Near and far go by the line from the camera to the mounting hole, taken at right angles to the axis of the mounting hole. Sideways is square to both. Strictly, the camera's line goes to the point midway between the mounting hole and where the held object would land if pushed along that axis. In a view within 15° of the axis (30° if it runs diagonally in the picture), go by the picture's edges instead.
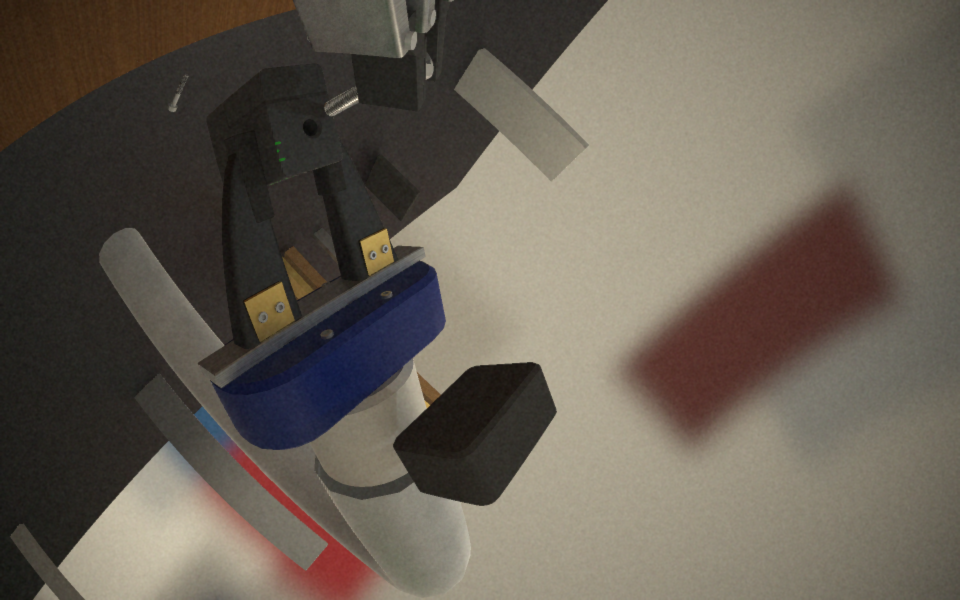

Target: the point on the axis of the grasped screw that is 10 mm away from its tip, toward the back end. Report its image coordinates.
(347, 99)
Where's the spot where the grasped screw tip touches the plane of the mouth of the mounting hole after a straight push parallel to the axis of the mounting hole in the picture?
(325, 111)
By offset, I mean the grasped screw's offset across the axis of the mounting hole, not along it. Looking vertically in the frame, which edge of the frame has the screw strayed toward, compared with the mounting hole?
The top edge
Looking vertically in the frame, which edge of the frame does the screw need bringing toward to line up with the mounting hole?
The bottom edge
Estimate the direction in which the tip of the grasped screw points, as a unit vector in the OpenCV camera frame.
[-0.86, 0.08, 0.50]
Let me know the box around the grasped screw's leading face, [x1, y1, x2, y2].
[323, 102, 335, 116]
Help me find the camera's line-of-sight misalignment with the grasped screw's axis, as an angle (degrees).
47
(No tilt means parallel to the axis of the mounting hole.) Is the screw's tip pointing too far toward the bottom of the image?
Yes
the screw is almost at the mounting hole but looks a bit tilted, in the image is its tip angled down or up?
its tip is angled down.
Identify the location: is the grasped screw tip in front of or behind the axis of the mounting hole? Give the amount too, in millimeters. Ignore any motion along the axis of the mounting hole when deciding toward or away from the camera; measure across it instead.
8.5 mm behind
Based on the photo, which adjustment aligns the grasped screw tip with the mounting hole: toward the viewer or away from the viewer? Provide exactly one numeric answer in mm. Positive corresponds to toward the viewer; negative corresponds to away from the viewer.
+8.5
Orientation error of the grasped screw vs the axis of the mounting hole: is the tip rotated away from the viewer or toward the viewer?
Toward
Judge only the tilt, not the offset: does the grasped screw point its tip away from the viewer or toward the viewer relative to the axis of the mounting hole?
Toward
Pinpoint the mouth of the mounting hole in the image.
(312, 126)
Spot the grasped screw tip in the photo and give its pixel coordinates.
(329, 109)
